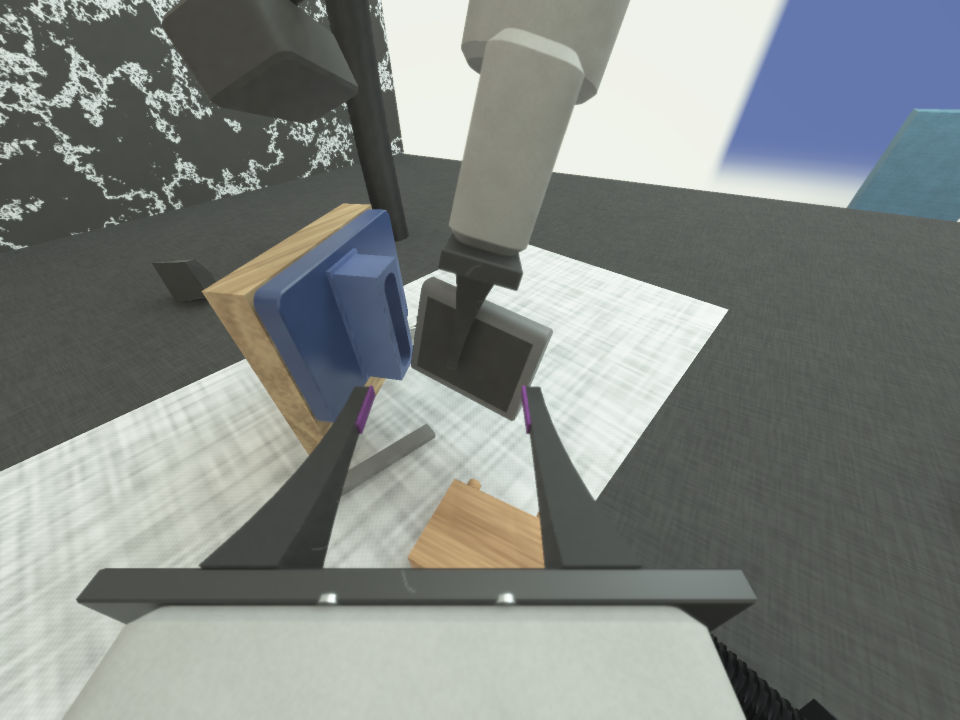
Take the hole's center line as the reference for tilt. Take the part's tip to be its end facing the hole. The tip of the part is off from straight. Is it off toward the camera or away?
away
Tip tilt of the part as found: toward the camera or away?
As found, the tip is tilted 8° away from the camera.
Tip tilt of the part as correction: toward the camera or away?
As correction, the tip should be tilted 8° toward the camera.
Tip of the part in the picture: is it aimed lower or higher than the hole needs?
higher
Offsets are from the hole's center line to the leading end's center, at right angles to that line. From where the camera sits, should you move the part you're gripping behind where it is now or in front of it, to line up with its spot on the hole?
In front
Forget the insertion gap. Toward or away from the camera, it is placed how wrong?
Too far away from the camera
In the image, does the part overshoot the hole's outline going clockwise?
Yes.
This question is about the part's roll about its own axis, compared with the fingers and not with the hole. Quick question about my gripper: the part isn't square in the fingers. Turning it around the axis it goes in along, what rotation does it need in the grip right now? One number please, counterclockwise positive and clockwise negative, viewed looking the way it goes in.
-4°
